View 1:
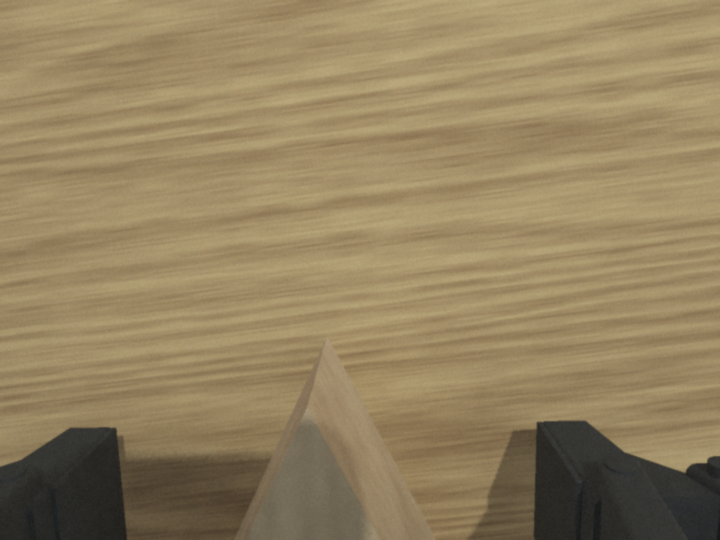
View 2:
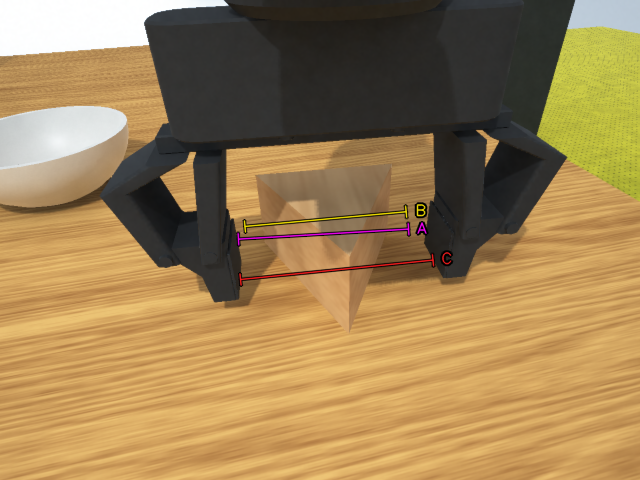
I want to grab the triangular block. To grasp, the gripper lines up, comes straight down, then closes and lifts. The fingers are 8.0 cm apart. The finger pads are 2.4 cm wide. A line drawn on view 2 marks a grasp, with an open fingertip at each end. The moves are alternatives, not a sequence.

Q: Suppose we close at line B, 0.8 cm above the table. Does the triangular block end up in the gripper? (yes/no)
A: yes

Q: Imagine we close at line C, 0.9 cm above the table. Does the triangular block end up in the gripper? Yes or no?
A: Yes
